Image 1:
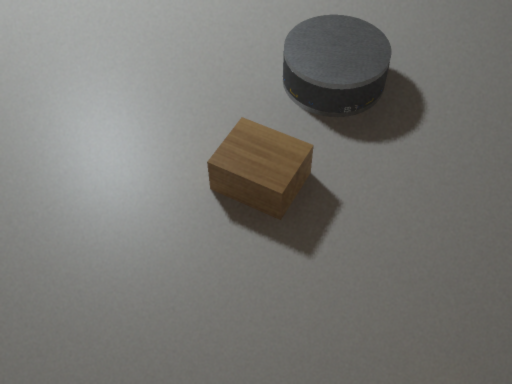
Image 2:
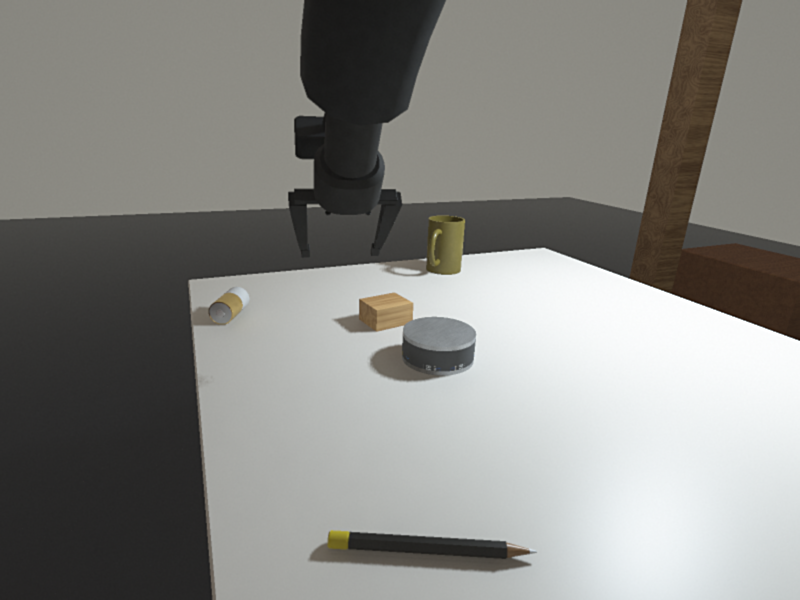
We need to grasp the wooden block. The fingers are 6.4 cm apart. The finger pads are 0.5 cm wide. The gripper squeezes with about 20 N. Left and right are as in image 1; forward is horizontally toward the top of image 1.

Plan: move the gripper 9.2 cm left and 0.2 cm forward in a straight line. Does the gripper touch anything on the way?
No
